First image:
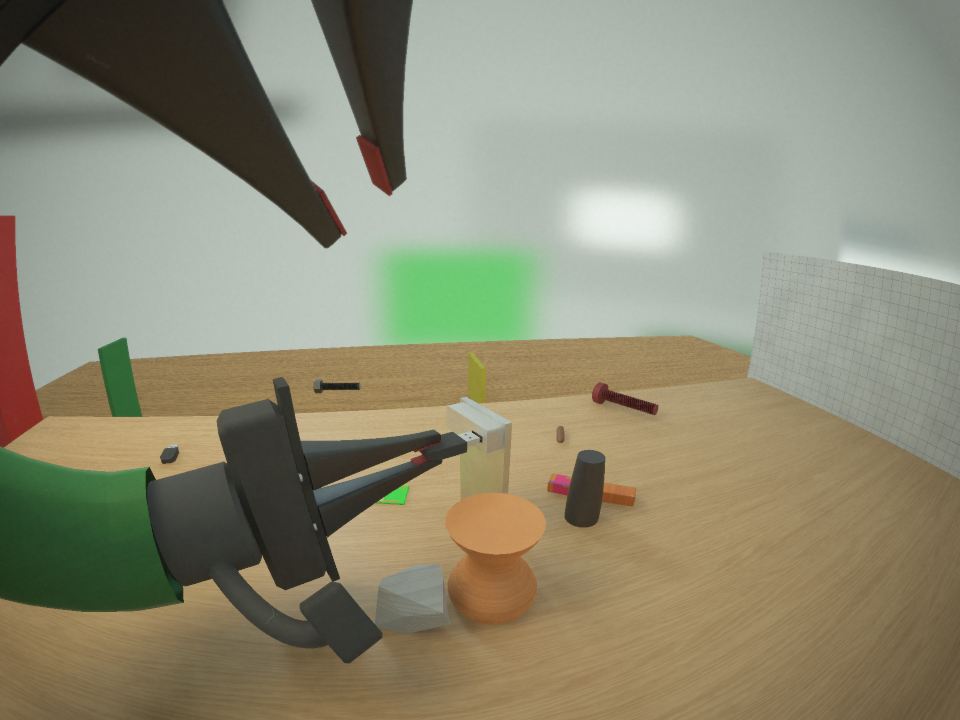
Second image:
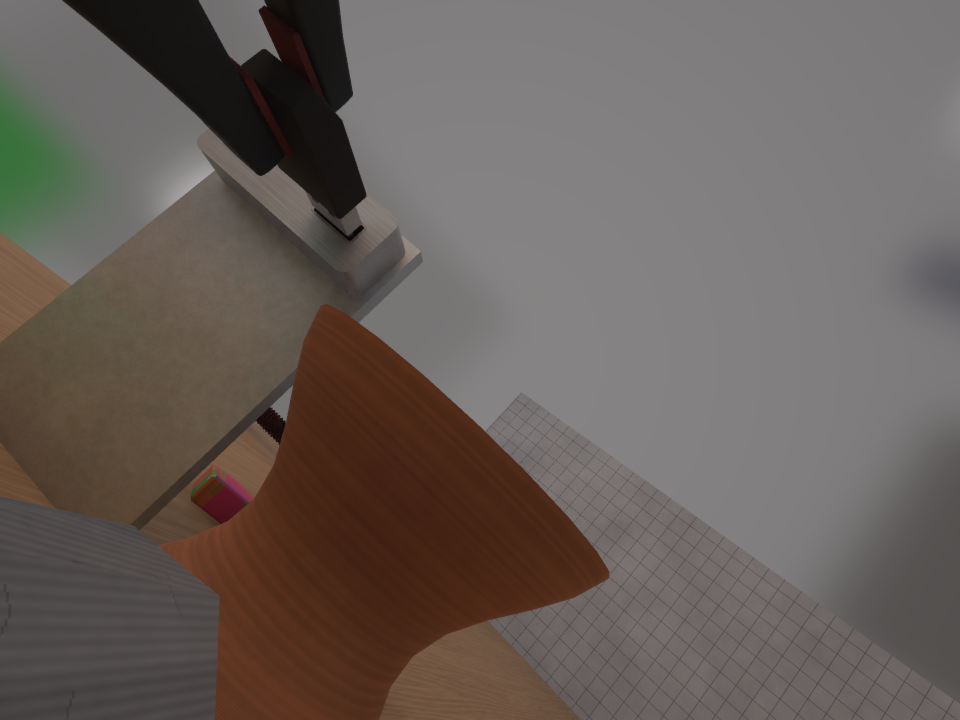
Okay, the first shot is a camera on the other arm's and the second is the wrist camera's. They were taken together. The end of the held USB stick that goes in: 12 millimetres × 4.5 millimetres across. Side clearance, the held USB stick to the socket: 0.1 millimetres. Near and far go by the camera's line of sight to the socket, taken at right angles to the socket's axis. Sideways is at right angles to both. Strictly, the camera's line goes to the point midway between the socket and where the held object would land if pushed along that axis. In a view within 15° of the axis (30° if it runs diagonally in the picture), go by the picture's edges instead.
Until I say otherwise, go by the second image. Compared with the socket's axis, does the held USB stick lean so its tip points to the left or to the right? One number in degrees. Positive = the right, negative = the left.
0

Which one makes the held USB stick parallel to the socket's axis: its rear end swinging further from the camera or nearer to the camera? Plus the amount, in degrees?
0°

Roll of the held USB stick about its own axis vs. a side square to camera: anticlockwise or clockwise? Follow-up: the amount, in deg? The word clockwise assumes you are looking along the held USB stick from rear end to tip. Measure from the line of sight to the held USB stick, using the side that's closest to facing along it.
23° anticlockwise

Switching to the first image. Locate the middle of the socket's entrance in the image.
(477, 436)

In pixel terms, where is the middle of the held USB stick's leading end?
(474, 437)

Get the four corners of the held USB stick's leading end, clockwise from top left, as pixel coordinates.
(470, 431), (480, 437), (479, 443), (470, 436)

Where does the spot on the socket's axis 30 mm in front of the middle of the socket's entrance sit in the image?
(438, 447)

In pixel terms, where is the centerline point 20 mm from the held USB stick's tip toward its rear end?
(449, 444)

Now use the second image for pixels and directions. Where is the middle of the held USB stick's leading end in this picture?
(337, 214)

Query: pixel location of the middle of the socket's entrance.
(338, 218)

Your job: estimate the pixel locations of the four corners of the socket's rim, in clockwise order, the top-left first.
(313, 209), (328, 196), (365, 228), (349, 241)

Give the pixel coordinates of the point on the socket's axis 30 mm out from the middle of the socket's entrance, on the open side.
(298, 127)

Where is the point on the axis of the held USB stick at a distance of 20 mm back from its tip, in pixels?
(311, 157)

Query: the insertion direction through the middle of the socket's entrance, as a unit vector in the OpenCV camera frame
[0.00, 0.31, 0.95]

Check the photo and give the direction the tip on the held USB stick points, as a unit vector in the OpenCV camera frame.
[0.00, 0.31, 0.95]

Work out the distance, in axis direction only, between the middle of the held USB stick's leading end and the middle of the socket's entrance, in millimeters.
1.8

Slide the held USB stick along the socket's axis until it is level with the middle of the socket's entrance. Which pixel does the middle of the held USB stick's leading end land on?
(338, 218)

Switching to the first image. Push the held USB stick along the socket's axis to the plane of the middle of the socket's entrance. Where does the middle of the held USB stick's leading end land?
(477, 436)
